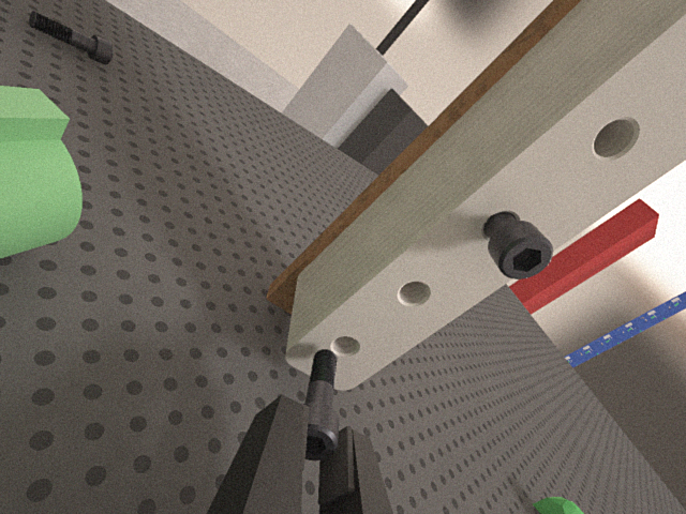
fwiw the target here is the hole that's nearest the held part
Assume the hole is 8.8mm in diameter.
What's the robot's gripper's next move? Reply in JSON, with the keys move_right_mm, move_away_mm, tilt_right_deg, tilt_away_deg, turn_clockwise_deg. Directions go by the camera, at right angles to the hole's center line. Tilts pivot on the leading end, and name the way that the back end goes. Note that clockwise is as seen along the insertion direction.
{"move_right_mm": 6.7, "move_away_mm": -1.8, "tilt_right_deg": 4, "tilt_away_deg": 11, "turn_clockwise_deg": 0}

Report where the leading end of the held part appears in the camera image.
[325, 358]

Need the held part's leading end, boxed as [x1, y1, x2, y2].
[314, 348, 336, 367]

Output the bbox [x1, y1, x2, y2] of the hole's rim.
[332, 337, 358, 355]

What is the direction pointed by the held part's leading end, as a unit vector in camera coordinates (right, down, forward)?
[0.05, -0.38, 0.92]

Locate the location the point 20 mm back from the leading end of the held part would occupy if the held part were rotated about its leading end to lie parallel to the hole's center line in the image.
[323, 413]

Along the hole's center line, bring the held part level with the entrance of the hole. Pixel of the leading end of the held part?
[325, 350]
